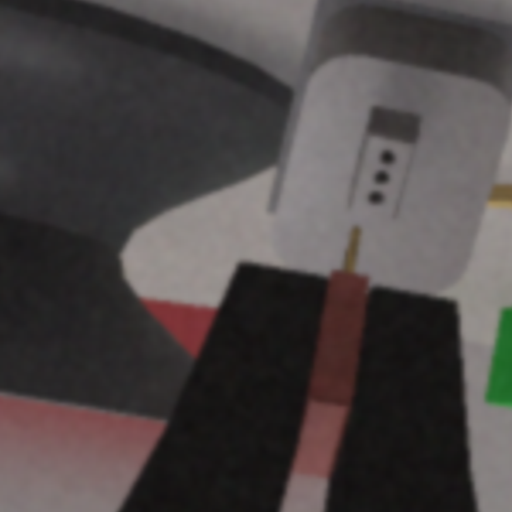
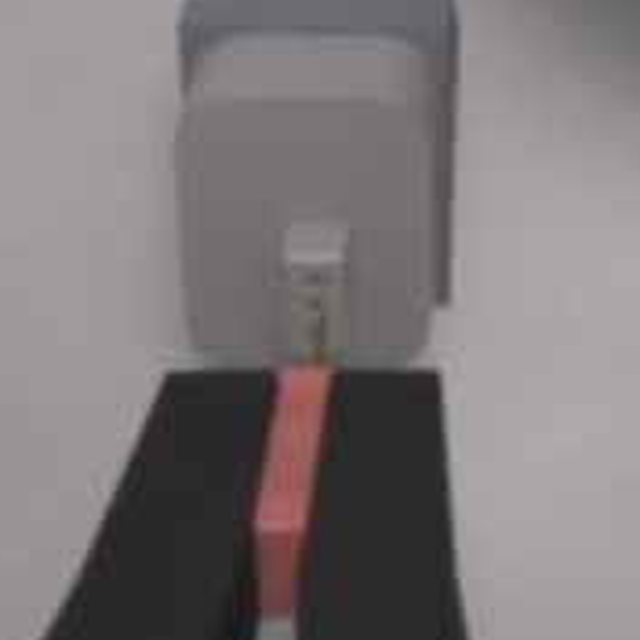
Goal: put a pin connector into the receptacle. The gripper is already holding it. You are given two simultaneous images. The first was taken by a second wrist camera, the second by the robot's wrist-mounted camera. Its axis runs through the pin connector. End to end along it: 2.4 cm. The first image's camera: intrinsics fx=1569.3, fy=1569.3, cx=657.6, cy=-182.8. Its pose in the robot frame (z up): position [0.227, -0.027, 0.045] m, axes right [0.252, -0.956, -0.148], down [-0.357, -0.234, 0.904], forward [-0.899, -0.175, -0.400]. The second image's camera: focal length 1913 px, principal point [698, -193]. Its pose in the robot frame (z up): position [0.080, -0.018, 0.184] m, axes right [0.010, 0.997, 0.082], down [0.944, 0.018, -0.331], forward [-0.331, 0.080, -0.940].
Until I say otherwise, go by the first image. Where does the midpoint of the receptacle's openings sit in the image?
[381, 177]
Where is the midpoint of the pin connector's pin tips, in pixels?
[350, 250]
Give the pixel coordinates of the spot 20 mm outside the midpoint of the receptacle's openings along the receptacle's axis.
[360, 317]
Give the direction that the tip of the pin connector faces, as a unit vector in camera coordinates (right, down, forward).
[-0.07, -0.41, 0.91]
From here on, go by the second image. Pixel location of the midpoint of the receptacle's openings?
[315, 307]
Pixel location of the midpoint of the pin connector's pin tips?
[322, 343]
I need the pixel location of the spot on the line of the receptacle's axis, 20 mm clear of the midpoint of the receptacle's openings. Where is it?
[283, 483]
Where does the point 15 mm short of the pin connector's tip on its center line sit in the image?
[298, 482]
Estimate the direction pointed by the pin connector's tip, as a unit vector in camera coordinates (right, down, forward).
[-0.07, -0.41, 0.91]
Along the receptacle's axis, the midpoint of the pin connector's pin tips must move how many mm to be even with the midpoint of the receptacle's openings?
8.0 mm
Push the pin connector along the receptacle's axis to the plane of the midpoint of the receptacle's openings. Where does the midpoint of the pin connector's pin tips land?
[333, 278]
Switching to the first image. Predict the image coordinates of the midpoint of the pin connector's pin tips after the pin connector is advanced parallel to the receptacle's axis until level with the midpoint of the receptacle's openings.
[359, 197]
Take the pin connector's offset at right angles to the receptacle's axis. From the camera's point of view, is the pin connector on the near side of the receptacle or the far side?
The far side.
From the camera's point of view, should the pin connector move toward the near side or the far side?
Toward the near side.
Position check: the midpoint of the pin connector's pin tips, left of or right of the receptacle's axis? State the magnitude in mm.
1.8 mm left
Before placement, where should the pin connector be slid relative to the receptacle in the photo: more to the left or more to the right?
It should be slid more to the right.
